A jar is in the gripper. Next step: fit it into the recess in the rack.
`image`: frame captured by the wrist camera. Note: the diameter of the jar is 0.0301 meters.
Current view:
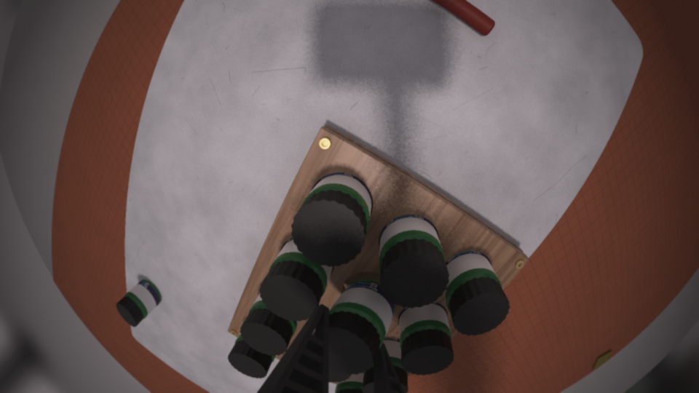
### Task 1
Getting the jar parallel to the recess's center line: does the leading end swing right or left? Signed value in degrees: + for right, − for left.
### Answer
-13.6
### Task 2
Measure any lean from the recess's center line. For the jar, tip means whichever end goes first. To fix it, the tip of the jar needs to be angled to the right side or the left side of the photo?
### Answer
It needs to be angled to the left side.
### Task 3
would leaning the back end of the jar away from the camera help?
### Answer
yes
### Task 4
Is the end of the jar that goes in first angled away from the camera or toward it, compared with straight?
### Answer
away
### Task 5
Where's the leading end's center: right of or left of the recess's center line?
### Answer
right
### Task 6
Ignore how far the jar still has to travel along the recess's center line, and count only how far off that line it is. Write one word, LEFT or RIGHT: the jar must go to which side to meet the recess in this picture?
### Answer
LEFT
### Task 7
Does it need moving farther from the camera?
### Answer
Yes.
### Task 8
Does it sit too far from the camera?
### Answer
No.
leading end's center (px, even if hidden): [369, 301]
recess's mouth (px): [368, 293]
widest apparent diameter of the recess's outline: 54 px
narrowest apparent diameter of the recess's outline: 41 px
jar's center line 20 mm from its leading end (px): [358, 322]
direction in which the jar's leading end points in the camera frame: [0.35, -0.19, 0.92]
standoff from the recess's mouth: 8.4 mm
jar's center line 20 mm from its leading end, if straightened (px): [367, 327]
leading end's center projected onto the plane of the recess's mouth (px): [370, 291]
